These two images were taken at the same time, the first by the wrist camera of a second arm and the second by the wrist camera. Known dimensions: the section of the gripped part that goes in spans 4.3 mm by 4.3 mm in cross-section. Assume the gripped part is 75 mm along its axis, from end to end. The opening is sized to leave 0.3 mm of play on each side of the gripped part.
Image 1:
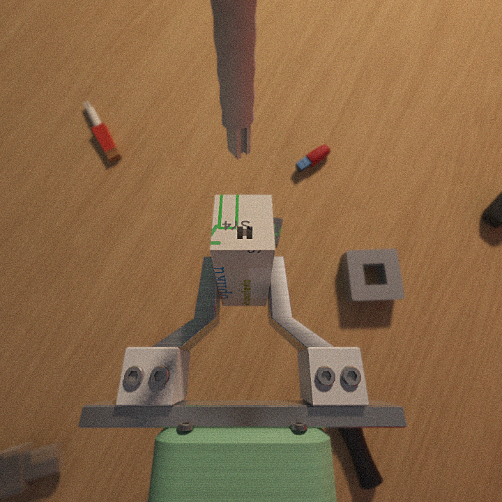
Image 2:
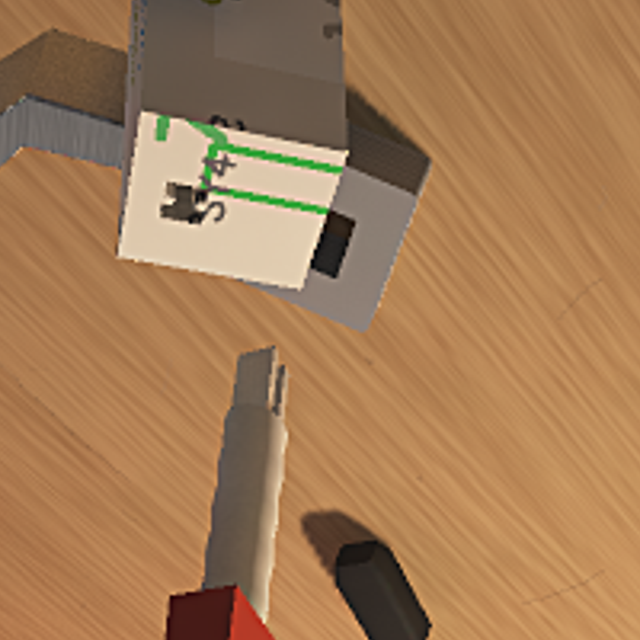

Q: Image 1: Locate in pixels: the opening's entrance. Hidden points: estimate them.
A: (244, 232)

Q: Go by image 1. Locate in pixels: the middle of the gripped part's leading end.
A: (239, 151)

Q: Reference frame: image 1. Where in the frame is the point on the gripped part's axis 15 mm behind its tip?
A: (237, 96)

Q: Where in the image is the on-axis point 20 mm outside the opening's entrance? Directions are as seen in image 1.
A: (243, 185)

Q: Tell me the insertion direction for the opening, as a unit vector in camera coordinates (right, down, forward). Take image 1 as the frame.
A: [0.00, 0.54, 0.84]

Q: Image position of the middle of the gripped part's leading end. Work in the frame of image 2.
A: (264, 363)

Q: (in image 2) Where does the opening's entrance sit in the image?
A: (183, 203)

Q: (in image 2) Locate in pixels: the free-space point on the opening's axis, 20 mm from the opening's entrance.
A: (180, 336)

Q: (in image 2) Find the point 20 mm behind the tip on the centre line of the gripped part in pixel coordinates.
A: (245, 511)

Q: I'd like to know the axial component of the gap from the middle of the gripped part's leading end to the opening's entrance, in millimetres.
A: 23.2

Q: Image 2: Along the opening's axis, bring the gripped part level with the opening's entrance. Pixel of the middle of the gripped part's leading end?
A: (262, 209)

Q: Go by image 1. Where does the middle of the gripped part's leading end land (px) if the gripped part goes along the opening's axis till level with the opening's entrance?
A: (241, 210)

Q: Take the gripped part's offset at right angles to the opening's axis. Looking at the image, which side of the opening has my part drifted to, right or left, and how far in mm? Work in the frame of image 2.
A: Right, 9.2 mm

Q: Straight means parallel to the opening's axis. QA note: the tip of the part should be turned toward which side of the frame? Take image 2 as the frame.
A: Left

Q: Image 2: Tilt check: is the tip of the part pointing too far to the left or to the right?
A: right

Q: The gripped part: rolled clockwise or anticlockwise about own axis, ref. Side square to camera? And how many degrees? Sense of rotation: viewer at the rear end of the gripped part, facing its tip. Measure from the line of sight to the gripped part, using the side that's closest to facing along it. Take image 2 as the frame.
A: 27.8° anticlockwise

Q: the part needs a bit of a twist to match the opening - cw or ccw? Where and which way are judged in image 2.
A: cw

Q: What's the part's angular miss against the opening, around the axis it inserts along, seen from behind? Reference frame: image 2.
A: 36.1 degrees counterclockwise
